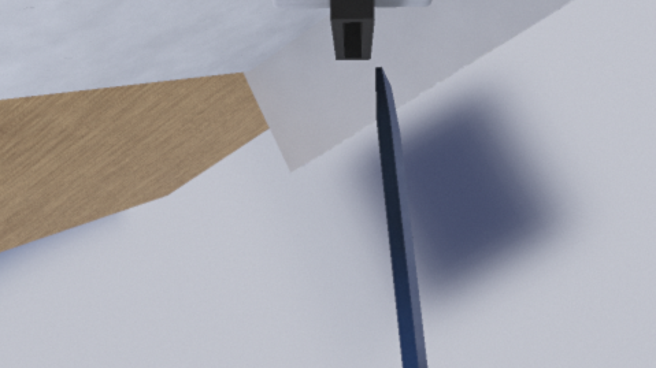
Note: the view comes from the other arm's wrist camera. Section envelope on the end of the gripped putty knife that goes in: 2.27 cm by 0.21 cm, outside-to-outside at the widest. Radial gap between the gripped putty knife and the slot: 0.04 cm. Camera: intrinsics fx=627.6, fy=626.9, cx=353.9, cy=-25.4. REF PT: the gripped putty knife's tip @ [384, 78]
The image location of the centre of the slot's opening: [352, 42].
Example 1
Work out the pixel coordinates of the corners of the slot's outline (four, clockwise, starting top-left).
[342, 22], [363, 22], [361, 58], [344, 58]

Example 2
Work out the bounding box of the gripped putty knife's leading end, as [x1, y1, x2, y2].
[375, 66, 391, 87]

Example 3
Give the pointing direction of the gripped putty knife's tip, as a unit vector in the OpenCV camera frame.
[-0.09, -0.94, 0.34]

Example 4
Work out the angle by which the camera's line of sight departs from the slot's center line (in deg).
76°

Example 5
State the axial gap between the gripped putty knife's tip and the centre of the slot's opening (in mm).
4.5 mm

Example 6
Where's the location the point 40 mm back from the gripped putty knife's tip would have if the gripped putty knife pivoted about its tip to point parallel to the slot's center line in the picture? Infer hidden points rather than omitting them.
[393, 352]

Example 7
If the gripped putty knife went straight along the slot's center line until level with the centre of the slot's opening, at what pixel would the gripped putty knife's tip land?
[383, 51]

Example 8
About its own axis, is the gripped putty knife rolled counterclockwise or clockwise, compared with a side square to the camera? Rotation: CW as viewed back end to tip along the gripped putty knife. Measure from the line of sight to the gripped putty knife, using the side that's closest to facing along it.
Counterclockwise

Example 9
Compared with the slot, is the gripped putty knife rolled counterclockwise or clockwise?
Counterclockwise

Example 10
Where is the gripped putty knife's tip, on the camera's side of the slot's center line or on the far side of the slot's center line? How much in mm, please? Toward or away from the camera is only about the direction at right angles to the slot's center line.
Far side, 7.4 mm

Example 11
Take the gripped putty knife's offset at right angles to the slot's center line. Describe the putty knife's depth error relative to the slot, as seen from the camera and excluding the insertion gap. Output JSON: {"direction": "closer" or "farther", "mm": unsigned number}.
{"direction": "farther", "mm": 7.4}

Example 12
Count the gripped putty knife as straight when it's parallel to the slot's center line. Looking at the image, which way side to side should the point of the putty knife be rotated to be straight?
Right
